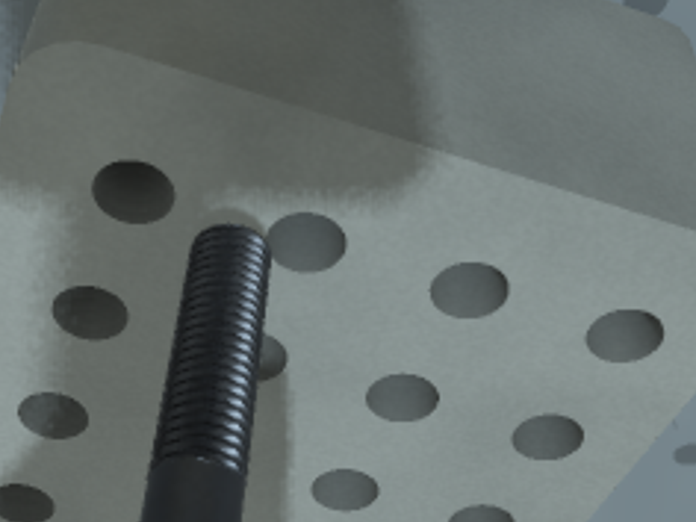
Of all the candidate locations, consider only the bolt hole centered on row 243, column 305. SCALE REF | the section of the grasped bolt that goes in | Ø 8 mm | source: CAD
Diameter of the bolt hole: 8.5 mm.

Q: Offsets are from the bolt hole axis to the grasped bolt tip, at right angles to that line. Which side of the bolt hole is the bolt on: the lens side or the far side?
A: the lens side
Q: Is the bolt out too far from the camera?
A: No
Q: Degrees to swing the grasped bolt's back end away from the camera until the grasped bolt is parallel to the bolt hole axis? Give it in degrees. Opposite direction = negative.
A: 1
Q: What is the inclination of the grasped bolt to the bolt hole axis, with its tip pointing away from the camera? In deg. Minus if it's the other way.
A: 1
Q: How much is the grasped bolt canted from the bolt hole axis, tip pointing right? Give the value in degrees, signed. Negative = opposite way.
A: 1
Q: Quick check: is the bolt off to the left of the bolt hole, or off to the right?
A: It's off to the left.
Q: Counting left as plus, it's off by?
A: 7.4 mm
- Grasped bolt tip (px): [231, 252]
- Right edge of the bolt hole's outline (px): [346, 246]
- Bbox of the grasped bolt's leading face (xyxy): [191, 222, 270, 281]
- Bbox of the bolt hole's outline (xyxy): [265, 212, 346, 272]
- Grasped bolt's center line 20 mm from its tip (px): [207, 409]
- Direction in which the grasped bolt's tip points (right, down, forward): [0.06, -0.62, 0.78]
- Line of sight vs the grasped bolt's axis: 42 deg
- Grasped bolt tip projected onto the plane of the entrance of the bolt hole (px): [237, 193]
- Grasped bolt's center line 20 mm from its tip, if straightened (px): [212, 412]
